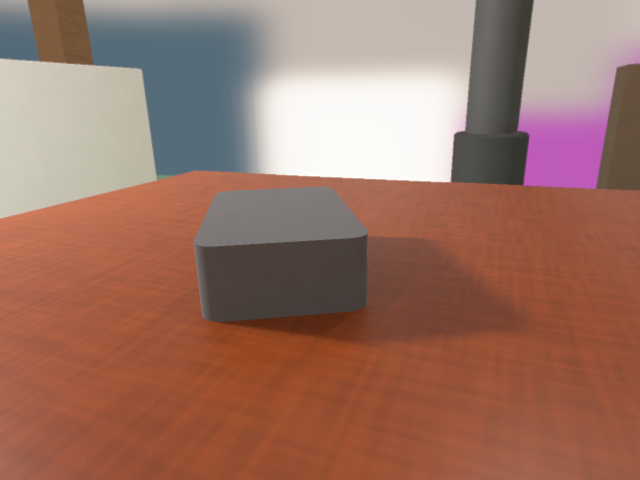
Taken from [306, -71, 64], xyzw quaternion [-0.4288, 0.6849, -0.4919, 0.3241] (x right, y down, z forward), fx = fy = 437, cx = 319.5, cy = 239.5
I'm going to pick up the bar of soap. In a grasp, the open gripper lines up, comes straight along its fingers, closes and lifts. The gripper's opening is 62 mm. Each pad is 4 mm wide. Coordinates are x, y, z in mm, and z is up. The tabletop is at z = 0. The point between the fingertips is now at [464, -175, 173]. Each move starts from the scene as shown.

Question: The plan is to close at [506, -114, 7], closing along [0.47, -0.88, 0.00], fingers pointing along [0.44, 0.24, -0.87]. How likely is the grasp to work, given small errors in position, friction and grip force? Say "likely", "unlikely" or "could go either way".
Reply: unlikely

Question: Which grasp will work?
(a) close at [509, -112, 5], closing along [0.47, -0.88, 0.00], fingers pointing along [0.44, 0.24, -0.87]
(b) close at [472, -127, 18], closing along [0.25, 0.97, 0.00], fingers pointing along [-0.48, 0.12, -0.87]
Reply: (b)

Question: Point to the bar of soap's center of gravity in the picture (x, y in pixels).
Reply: [279, 239]

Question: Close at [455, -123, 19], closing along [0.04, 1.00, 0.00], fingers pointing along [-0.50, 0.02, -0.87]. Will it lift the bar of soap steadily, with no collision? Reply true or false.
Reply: true

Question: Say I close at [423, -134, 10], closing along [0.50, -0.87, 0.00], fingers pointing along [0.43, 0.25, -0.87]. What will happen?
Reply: It slips out as the fingers close.

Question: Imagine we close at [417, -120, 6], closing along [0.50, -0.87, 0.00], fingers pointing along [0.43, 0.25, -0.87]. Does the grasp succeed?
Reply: No.

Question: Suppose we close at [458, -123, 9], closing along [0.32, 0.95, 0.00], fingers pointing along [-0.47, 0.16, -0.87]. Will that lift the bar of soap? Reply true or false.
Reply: true

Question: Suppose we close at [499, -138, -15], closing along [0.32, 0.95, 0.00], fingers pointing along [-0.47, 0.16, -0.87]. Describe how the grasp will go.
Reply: A finger hits the table on the way in.
